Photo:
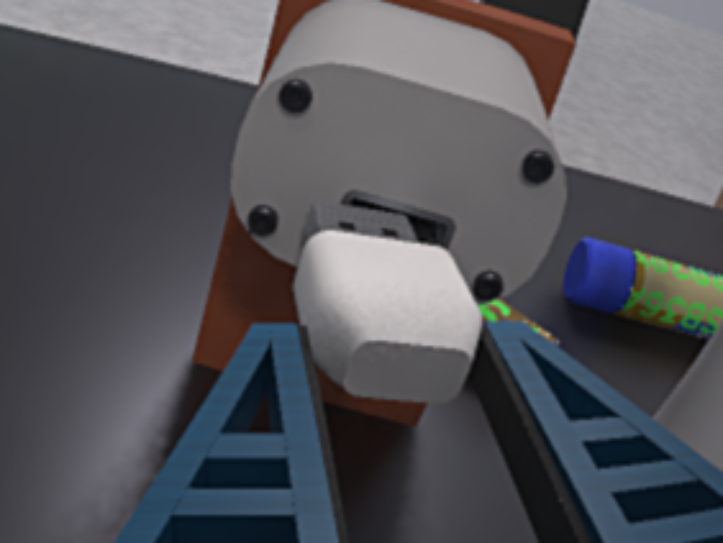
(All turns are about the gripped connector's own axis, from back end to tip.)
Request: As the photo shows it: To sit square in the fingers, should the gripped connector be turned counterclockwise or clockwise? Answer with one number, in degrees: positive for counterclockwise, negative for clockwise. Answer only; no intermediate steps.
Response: 9
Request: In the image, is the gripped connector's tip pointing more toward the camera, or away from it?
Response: away
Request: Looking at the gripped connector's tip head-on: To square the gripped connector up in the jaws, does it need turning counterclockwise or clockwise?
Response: clockwise
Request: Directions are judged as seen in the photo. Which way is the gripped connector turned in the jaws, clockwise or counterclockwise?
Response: clockwise
